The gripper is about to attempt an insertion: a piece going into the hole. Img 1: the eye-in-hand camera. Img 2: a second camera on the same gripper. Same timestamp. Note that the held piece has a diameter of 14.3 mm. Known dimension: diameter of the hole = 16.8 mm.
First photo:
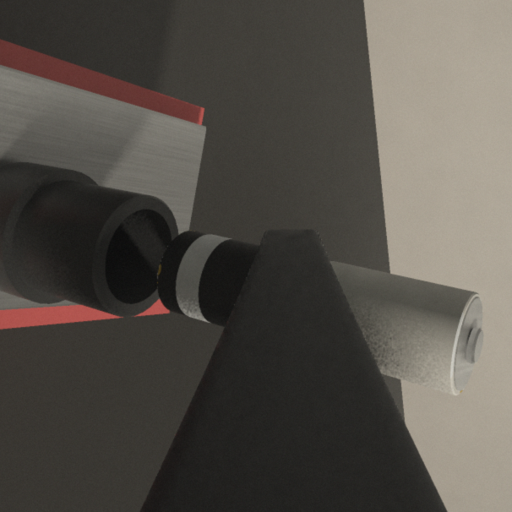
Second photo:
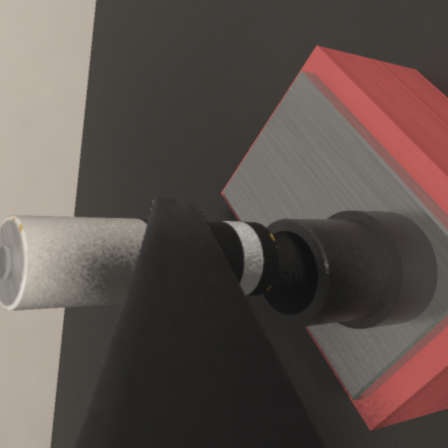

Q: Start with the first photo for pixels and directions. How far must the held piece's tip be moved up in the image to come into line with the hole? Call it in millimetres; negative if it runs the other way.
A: 0.6

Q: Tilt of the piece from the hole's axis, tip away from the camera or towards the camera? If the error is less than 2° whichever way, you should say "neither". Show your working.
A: Tip at (182, 270)
50 mm back along its center line: (469, 344)
If it were straight, that would be at (468, 342)
The difference has a component of 1.2 px away from the camera
At about 1.71 px/mm, that's 1.2 / 1.71 = 0.7 mm
Its tail end leans asin(0.7 / 50) = 1° that way, so its tip points towards the camera
Answer: neither

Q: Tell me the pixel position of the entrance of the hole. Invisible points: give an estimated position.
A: (140, 256)

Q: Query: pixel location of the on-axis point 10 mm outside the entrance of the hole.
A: (185, 267)

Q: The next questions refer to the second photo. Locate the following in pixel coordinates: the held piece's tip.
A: (254, 258)

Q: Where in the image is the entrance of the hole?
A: (285, 272)

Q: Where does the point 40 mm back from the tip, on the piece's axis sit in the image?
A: (67, 261)

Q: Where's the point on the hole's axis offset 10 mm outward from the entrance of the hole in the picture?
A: (248, 274)

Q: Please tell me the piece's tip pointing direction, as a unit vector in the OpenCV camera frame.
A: [0.83, 0.08, 0.55]

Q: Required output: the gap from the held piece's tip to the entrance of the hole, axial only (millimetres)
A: 7.3 mm

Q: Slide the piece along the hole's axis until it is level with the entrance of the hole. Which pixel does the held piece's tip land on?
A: (281, 257)

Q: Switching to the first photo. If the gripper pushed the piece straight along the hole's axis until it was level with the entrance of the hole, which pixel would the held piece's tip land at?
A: (151, 262)

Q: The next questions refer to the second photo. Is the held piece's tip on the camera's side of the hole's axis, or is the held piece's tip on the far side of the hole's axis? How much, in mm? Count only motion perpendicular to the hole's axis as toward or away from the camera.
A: Far side, 1.0 mm

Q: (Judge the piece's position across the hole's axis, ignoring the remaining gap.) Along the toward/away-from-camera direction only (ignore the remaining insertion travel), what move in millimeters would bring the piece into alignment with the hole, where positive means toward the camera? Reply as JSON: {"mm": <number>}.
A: {"mm": 1.0}
